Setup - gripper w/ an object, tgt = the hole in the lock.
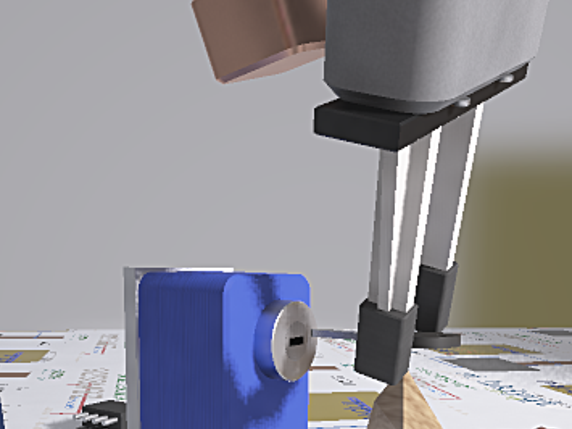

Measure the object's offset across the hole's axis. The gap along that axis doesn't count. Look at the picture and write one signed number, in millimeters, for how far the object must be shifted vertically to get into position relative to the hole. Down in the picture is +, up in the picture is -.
+4 mm
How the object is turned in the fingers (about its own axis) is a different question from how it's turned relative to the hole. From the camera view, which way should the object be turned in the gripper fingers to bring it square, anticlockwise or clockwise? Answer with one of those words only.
anticlockwise
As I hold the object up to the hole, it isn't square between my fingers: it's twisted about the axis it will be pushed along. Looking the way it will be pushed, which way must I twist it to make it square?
Counterclockwise
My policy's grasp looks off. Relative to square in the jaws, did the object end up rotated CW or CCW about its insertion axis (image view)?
CW
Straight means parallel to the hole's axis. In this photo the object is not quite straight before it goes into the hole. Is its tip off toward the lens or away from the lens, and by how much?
Away from the lens, 4°
